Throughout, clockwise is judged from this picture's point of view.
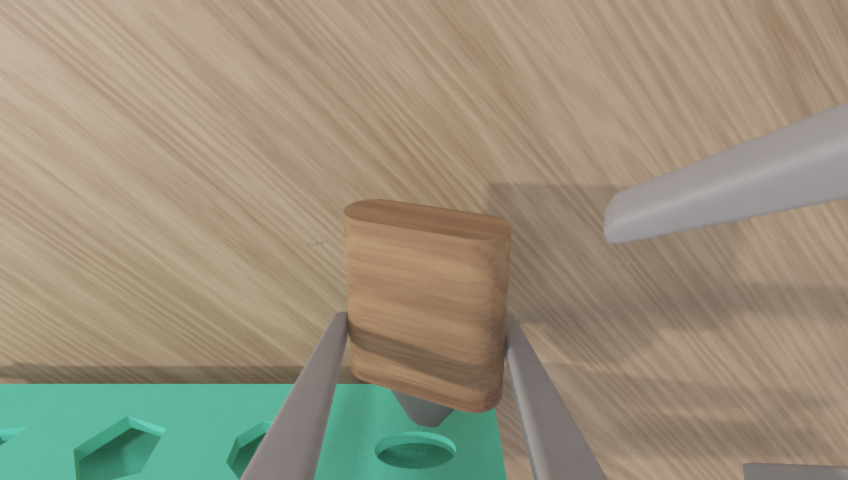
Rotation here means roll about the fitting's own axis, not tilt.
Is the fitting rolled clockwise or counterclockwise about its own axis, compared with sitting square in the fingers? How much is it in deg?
23° clockwise

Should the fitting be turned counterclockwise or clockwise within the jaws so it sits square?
Counterclockwise
